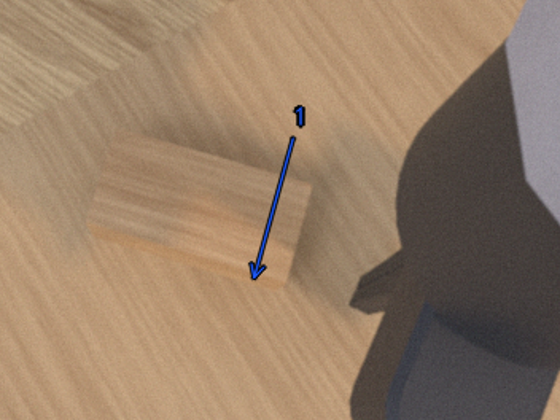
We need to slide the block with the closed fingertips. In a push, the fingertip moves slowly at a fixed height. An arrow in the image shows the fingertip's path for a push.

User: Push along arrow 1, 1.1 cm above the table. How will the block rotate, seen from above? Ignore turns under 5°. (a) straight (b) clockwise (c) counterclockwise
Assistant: b

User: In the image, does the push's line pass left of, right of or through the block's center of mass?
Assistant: Right of it

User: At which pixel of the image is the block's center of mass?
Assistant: (198, 211)

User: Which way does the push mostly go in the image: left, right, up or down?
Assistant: down

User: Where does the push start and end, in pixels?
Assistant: From (293, 138) to (254, 277)
